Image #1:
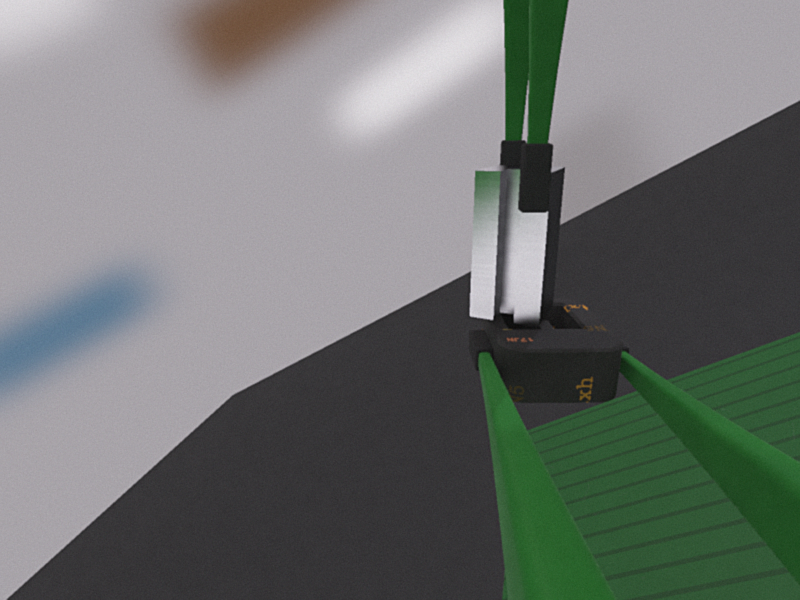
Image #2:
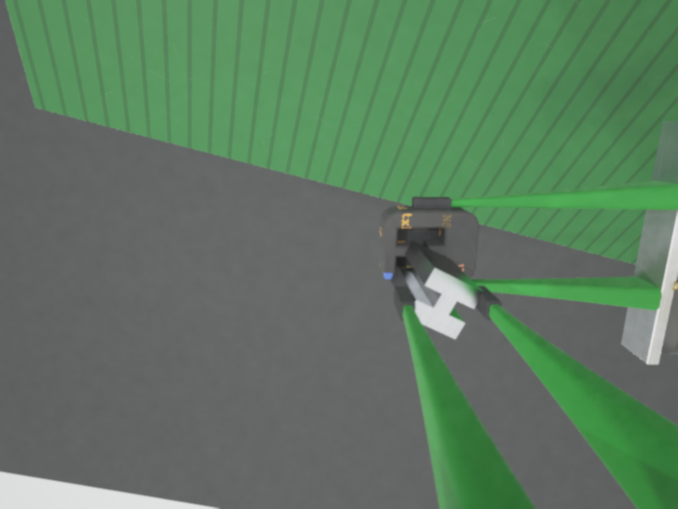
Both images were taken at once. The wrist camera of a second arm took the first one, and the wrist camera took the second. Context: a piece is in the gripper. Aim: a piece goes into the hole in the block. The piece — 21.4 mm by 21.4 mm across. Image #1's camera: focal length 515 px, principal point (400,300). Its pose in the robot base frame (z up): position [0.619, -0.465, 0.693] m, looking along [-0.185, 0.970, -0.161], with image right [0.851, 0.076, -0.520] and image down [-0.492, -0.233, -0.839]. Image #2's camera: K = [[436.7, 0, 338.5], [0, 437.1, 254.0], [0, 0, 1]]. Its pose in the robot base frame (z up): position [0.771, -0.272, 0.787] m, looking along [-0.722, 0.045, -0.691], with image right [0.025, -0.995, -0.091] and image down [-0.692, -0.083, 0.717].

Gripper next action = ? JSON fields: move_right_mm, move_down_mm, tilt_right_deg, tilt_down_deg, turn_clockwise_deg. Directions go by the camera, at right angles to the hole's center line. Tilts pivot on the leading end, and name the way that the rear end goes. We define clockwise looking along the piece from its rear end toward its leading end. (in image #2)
{"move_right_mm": -0.1, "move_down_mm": -8.3, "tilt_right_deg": 0, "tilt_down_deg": 0, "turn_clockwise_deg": -26}

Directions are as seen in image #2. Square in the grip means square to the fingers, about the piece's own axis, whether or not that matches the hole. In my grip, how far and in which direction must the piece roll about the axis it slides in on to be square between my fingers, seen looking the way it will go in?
26° counterclockwise

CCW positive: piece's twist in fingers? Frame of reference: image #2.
-26°

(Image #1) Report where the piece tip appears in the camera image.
(512,310)

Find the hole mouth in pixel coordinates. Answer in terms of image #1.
(537,315)

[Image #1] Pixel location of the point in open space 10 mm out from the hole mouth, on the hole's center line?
(540,285)

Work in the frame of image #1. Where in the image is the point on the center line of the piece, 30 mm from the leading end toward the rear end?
(518,217)

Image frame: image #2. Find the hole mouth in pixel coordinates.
(420,251)

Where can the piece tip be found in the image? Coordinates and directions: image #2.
(420,269)

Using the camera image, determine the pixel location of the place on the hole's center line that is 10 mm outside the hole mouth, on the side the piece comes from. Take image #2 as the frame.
(425,257)

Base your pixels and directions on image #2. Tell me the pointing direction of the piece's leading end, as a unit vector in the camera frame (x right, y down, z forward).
[-0.03, -0.26, 0.96]

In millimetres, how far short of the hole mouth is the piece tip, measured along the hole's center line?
1.7 mm

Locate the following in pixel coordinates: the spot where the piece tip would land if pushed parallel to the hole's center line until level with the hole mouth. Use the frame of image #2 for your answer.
(420,268)

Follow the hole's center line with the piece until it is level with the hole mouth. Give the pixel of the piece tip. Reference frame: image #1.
(512,315)
